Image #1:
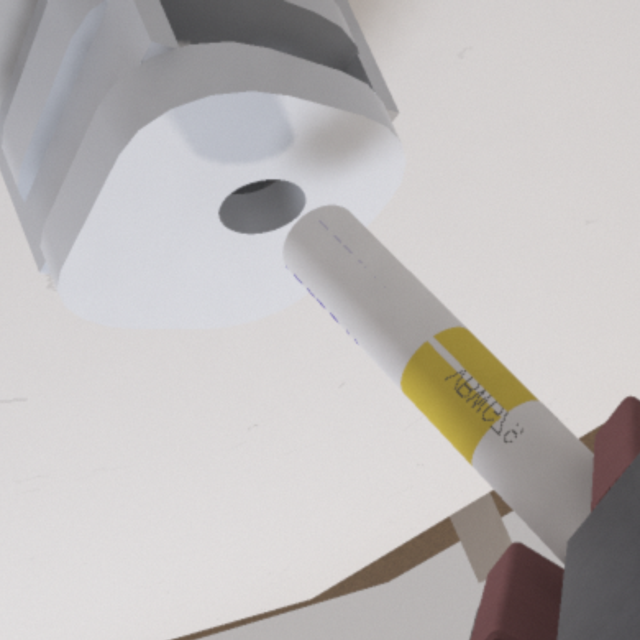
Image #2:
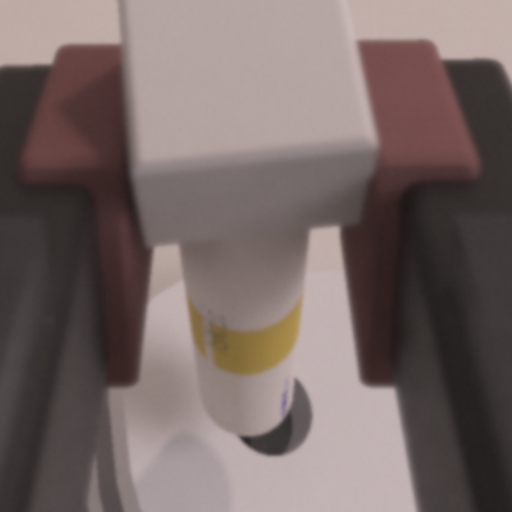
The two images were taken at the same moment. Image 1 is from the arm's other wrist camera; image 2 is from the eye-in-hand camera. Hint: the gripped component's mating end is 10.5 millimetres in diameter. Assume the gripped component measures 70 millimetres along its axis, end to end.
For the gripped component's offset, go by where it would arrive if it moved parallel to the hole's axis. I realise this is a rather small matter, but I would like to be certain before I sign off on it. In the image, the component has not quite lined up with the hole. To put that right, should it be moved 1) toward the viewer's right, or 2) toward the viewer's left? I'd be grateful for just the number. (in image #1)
2
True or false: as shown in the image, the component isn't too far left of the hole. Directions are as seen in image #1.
True
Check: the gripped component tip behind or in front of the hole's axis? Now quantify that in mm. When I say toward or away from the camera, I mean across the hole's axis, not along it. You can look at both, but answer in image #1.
5 mm in front
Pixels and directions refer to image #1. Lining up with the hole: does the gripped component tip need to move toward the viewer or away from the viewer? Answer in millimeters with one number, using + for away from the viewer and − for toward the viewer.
5
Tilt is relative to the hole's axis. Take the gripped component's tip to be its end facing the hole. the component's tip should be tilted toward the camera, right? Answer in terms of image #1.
yes
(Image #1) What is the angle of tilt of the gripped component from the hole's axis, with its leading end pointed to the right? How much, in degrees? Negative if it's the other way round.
-16.5
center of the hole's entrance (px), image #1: [263, 207]
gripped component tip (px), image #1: [321, 242]
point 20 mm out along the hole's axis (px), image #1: [321, 343]
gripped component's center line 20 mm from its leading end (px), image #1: [421, 346]
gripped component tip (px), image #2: [246, 389]
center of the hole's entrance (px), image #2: [270, 409]
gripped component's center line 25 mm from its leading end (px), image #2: [244, 313]
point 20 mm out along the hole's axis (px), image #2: [339, 365]
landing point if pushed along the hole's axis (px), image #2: [217, 410]
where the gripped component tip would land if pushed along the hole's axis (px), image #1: [290, 173]
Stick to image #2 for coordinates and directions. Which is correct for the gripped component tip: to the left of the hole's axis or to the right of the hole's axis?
left
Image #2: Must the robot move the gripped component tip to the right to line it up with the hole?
yes
